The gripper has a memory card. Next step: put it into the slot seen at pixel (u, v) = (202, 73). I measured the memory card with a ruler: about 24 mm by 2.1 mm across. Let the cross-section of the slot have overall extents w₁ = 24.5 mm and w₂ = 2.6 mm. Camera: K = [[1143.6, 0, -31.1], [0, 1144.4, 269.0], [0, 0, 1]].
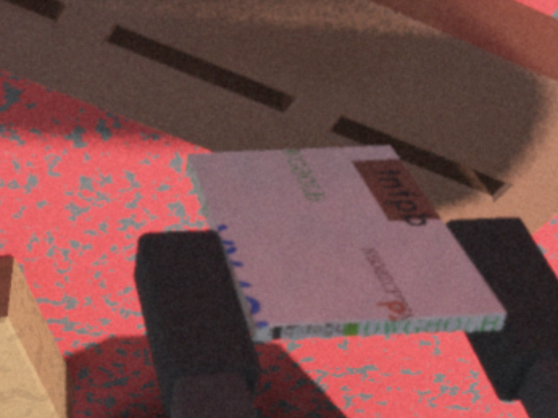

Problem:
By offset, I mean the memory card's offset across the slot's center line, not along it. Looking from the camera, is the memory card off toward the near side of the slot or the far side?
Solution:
Far side
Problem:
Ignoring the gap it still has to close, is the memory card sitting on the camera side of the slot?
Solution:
No
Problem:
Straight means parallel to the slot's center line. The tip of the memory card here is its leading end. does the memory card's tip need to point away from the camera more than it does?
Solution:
no
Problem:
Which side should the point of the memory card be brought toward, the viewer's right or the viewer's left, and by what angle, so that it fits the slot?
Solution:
The viewer's right, 11.6°
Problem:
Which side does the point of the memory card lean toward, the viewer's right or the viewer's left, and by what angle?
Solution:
The viewer's left, 11.6°
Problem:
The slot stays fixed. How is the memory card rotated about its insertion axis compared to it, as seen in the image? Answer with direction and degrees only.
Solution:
counterclockwise 22.6 degrees
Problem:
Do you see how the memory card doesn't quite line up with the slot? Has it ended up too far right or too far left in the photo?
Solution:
It's ended up too far right.
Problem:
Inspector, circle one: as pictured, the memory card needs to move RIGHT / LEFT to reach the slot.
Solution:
Left
